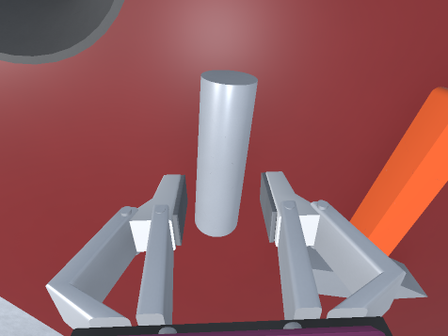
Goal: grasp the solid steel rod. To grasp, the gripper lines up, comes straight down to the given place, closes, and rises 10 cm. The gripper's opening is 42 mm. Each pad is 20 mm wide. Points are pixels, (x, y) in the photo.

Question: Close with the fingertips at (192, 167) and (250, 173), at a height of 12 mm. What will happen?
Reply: It's held firmly, and lifts cleanly.
